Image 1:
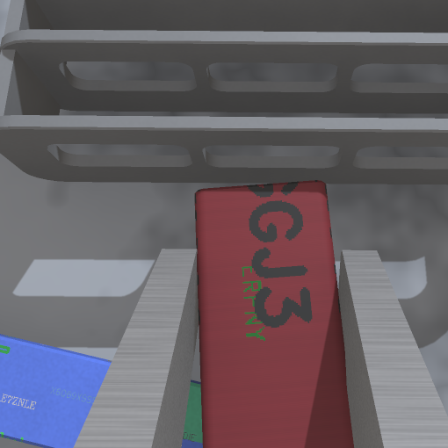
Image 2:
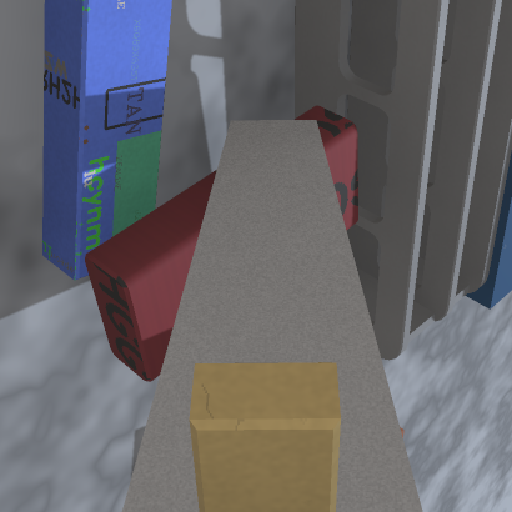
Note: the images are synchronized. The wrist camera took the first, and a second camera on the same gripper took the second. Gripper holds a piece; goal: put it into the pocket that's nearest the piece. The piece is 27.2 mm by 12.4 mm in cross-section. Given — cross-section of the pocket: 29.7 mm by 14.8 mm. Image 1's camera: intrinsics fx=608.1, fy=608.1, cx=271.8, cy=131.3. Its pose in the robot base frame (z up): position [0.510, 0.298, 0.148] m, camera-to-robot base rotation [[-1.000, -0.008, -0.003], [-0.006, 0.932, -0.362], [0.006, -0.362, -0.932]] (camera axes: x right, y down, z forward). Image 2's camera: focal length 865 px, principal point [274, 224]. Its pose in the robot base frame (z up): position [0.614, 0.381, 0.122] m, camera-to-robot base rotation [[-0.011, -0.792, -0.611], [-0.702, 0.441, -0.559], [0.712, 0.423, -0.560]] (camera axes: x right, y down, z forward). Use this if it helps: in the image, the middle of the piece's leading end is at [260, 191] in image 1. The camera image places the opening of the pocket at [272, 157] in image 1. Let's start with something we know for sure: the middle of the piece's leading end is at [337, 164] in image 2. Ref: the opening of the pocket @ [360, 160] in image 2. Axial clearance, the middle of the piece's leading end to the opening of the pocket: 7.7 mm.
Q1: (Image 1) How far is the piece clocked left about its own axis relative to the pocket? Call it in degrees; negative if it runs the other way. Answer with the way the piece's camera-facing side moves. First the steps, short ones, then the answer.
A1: Across its leading end, its midline runs from [199, 196] to [321, 187]
Matched to the pocket, that would run from [199, 196] to [321, 187]
So it's rolled about 0°
Final answer: 0

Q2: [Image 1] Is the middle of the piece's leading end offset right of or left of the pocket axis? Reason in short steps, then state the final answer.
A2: Leading end at [260, 191], pocket at [272, 157]
Gap along the axis ≈ 7.7 mm
Pushed straight in, it lands at [261, 157]
Its miss has a component of 11.6 px left
Scale that way ≈ 4.61 px/mm
Offset = 11.6 / 4.61 = 2.5 mm
Final answer: left

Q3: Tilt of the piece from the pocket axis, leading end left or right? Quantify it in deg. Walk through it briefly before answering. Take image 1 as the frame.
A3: Leading end at [260, 191]
30 mm back along its center line: [271, 340]
If it were straight, that would be at [258, 340]
The difference has a component of 12.9 px right
At about 5.14 px/mm, that's 12.9 / 5.14 = 2.5 mm
Its rear end leans asin(2.5 / 30) = 5° that way, so its leading end points left
Final answer: left, 5 degrees
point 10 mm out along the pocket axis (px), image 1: [272, 202]
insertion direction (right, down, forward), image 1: [0.01, -0.93, 0.36]
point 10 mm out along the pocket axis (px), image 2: [330, 179]
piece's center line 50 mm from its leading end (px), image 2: [157, 292]
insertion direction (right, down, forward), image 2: [0.70, -0.44, 0.56]
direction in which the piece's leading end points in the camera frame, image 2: [0.70, -0.51, 0.51]
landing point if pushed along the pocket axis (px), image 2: [361, 150]
